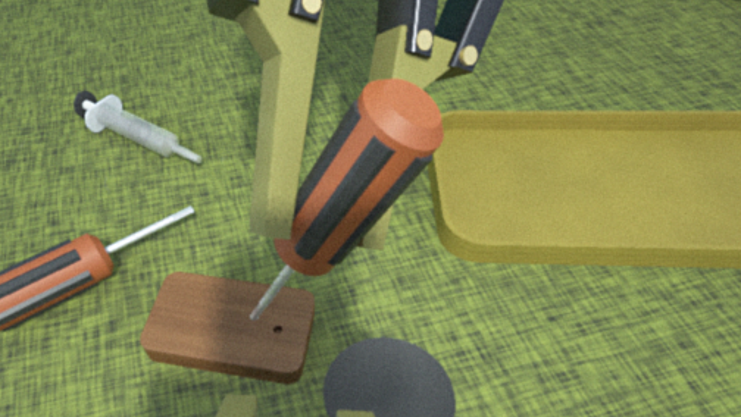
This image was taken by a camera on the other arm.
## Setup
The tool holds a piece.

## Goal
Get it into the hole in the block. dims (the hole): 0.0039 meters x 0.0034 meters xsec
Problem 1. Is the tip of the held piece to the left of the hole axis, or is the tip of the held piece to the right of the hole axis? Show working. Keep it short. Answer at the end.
Tip at (253, 317), hole at (277, 329)
Gap along the axis ≈ 9.7 mm
Pushed straight in, it lands at (256, 331)
Its miss has a component of 21.9 px left
Scale that way ≈ 2.66 px/mm
Offset = 21.9 / 2.66 = 8.2 mm
So: Left
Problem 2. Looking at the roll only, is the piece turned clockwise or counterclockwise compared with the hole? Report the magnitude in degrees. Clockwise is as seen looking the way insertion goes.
Hard to tell from this view: probably between 17° clockwise and 31° counterclockwise. I'd look again from closer, or from another side.
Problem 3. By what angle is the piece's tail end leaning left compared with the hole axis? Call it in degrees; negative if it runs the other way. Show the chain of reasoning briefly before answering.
Tip at (253, 317)
50 mm back along its center line: (313, 236)
If it were straight, that would be at (236, 220)
The difference has a component of 73.9 px right
At about 3.59 px/mm, that's 73.9 / 3.59 = 20.6 mm
Its tail end leans asin(20.6 / 50) = 24° that way, so its tip points left
So: -24
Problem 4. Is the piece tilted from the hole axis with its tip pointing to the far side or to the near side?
Far side
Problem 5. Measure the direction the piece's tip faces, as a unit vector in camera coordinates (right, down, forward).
[-0.39, 0.46, 0.80]
